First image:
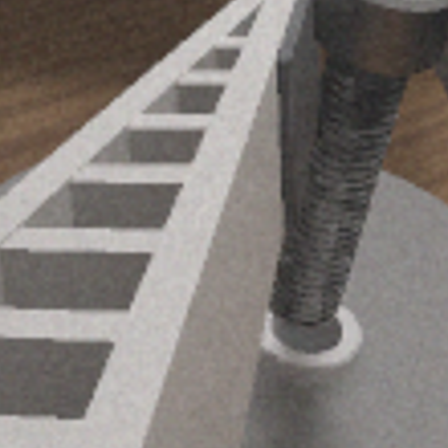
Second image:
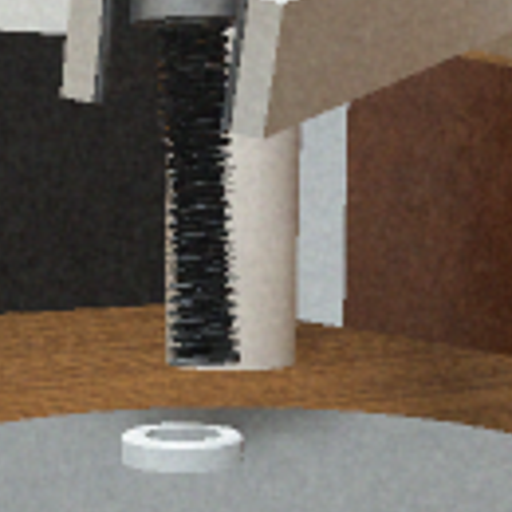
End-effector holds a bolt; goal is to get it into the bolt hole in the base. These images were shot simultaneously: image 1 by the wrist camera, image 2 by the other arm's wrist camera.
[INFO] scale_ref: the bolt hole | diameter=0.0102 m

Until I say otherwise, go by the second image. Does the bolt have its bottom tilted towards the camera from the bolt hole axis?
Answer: Yes
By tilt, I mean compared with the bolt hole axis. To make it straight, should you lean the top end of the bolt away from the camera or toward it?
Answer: toward
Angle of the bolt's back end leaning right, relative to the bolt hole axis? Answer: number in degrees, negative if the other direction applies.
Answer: -2.4
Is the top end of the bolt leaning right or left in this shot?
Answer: Left.
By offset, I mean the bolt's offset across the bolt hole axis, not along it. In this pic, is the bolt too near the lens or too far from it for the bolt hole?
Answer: Too far
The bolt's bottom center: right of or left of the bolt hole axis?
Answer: Right
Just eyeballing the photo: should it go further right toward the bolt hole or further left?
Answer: It should go further left.
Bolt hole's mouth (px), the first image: (306, 327)
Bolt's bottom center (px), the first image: (301, 304)
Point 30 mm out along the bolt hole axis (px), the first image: (341, 154)
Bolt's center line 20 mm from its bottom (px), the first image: (332, 190)
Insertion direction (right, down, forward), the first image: [-0.19, 0.84, 0.50]
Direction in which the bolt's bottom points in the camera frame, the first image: [-0.25, 0.81, 0.53]
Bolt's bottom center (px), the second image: (204, 363)
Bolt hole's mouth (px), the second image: (182, 433)
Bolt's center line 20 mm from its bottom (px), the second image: (198, 209)
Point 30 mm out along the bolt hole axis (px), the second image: (183, 198)
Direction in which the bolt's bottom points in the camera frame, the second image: [0.03, 0.99, 0.13]
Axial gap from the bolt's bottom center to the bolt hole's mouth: 8.5 mm
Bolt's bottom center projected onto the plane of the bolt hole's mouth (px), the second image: (204, 427)
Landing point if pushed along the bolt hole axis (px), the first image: (292, 350)
